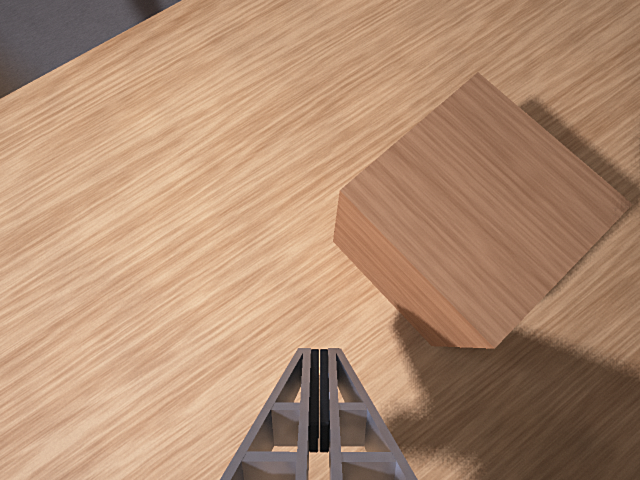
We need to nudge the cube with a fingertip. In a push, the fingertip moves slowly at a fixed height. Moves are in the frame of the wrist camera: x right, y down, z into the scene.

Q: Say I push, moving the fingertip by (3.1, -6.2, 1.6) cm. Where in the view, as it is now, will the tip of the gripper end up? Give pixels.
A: (413, 159)

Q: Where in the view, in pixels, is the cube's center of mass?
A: (451, 226)

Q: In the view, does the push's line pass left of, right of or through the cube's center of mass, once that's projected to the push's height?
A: Left of it

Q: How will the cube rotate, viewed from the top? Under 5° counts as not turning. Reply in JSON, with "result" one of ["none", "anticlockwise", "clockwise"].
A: {"result": "clockwise"}

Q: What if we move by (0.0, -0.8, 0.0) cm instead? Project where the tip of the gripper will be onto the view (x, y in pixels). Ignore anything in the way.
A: (319, 333)

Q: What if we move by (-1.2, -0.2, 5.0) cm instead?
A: (291, 318)
